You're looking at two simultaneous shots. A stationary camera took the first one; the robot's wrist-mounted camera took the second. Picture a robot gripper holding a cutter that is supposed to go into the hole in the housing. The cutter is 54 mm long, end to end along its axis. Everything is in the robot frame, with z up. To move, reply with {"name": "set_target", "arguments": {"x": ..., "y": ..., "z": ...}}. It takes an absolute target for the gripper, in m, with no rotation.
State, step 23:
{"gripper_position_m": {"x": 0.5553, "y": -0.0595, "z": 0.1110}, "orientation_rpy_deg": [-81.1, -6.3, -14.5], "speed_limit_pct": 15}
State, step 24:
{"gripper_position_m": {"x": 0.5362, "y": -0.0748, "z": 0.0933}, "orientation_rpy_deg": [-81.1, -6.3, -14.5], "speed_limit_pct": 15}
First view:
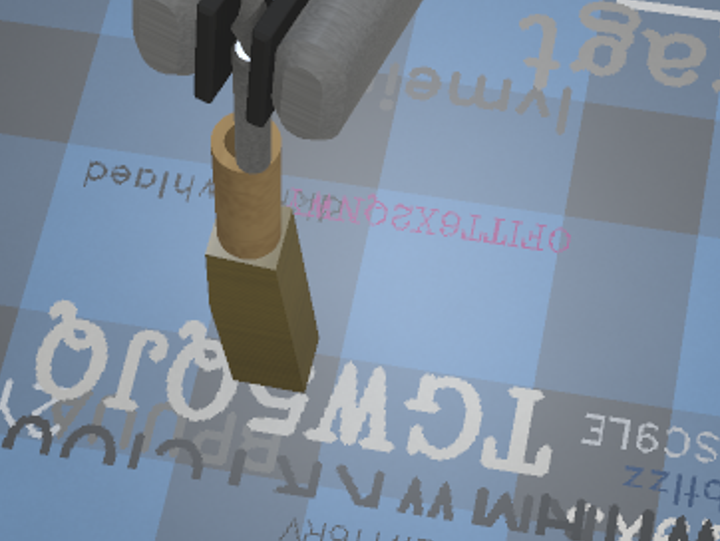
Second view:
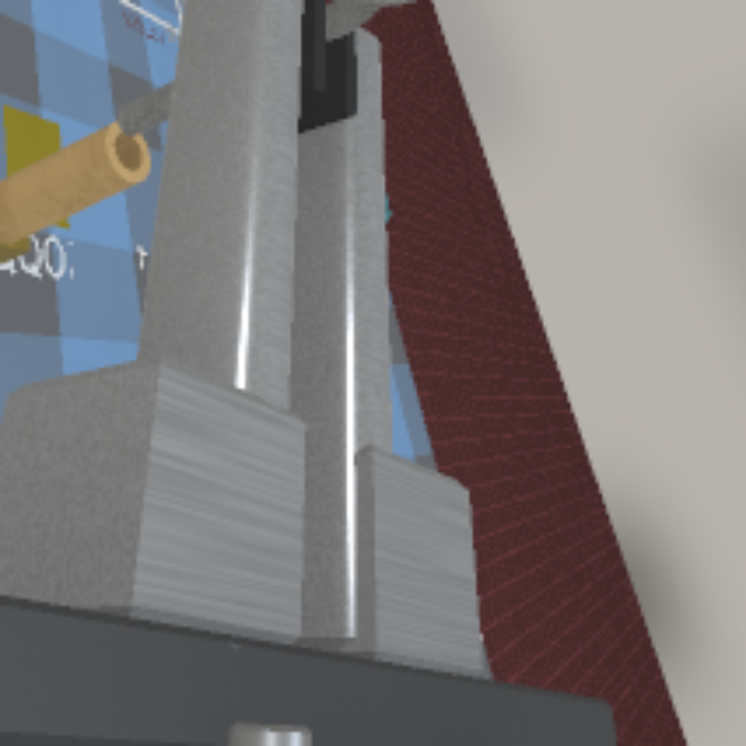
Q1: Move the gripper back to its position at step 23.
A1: {"name": "set_target", "arguments": {"x": 0.5553, "y": -0.0595, "z": 0.1110}}
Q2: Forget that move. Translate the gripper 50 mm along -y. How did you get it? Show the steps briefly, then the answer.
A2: Now at {"x": 0.5362, "y": -0.0748, "z": 0.0933}
Move by {"x": 0.0000, "y": -0.0500, "z": 0.0000}
x: 0.5362 + 0.0000 = 0.5362
y: -0.0748 - 0.0500 = -0.1248
z: 0.0933 + 0.0000 = 0.0933
Answer: {"name": "set_target", "arguments": {"x": 0.5362, "y": -0.1248, "z": 0.0933}}
